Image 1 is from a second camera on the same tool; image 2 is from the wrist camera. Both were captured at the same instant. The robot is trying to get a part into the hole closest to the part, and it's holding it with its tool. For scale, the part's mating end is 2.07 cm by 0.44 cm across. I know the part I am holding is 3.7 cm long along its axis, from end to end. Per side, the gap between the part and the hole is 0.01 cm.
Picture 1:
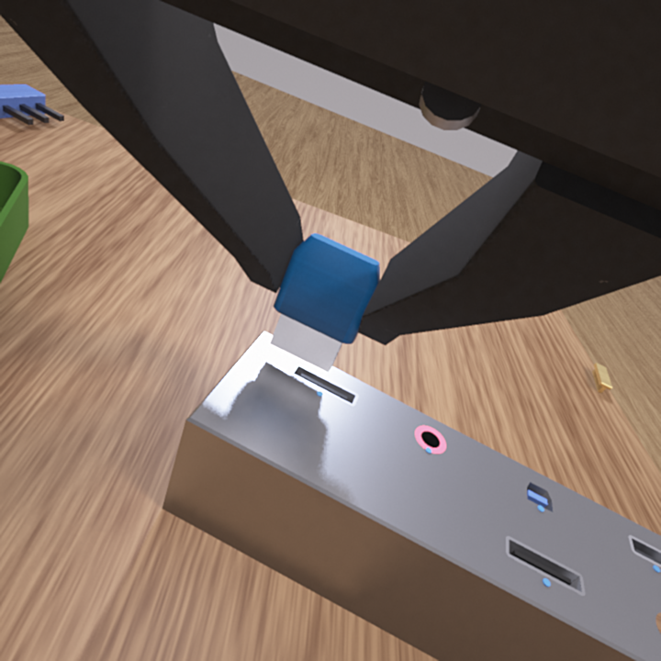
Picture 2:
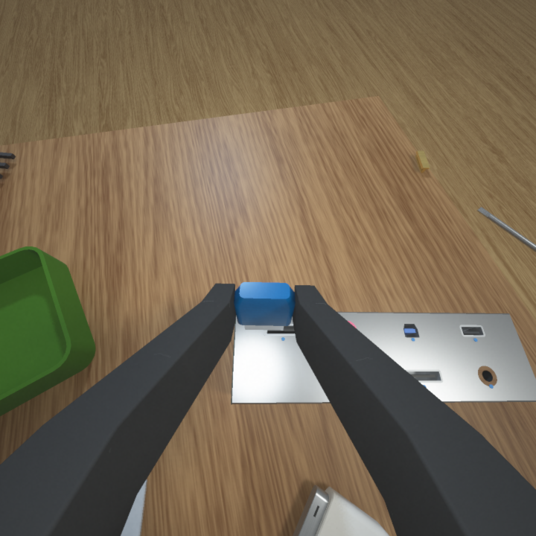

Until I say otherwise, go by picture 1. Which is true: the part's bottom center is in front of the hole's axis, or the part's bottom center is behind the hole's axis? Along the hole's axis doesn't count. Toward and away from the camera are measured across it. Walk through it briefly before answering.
Bottom at (300, 356), hole at (324, 384)
Gap along the axis ≈ 5.0 mm
Pushed straight in, it lands at (295, 367)
Its miss has a component of 3.5 px away from the viewer
Scale that way ≈ 2.03 px/mm
Offset = 3.5 / 2.03 = 1.7 mm
Final answer: behind

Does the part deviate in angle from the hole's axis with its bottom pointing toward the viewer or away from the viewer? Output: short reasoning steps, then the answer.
If it were straight, the part would be seen about 51° from end-on
It's seen about 66° from end-on
Its top leans 66 - 51 = 15° away from the viewer, so its bottom points toward the viewer
Final answer: toward

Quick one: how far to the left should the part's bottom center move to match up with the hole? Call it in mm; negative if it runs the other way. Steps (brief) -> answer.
Bottom at (300, 356), hole at (324, 384)
Gap along the axis ≈ 5.0 mm
Pushed straight in, it lands at (295, 367)
Its miss has a component of 33.6 px to the left
Scale that way ≈ 3.12 px/mm
Offset = 33.6 / 3.12 = 10.8 mm
Final answer: -10.8

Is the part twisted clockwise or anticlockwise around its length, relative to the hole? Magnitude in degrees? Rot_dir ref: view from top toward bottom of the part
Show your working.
Across its bottom, its midline runs from (271, 342) to (329, 370)
Matched to the hole, that would run from (271, 342) to (330, 370)
So it's rolled about 1° clockwise
Final answer: clockwise, 1°
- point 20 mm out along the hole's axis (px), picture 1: (347, 338)
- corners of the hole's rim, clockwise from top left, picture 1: (298, 365), (356, 395), (352, 404), (293, 373)
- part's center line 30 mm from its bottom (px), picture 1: (336, 270)
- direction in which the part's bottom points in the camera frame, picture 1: [-0.38, 0.86, 0.34]
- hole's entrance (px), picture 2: (282, 329)
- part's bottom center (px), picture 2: (264, 326)
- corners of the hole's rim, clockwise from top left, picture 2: (264, 325), (300, 325), (301, 334), (264, 333)
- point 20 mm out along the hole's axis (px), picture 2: (287, 323)
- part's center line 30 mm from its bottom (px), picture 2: (264, 298)
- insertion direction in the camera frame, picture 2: [-0.05, 0.39, 0.92]
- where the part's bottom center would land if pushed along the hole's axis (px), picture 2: (263, 327)
